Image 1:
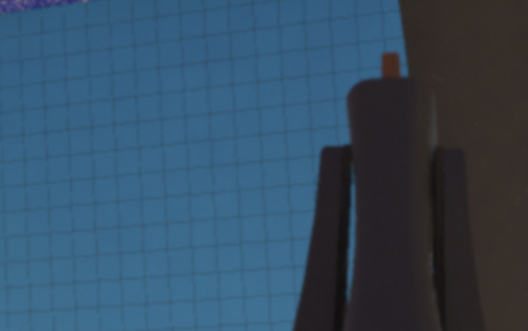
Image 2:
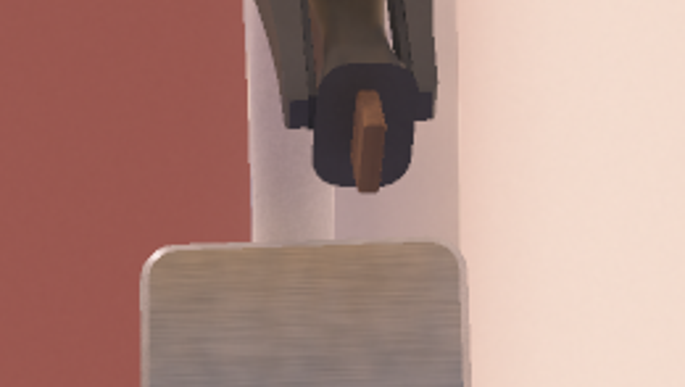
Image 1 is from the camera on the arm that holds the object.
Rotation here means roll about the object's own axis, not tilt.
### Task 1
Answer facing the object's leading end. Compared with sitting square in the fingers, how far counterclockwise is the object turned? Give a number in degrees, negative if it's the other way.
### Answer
-4
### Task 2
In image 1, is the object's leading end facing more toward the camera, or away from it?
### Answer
Away
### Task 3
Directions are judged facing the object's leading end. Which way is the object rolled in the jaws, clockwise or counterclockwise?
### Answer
Clockwise
